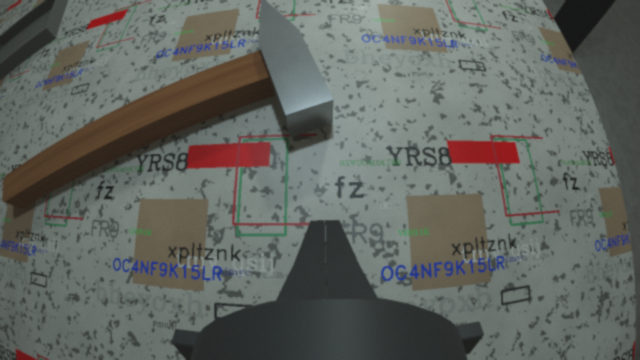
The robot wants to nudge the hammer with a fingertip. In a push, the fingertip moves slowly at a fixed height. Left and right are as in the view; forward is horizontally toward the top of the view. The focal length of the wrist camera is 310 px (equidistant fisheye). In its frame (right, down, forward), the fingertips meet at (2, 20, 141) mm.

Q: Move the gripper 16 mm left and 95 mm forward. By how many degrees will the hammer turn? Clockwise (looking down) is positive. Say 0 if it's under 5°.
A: -19

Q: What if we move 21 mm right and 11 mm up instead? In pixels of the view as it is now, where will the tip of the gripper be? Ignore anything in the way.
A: (374, 218)
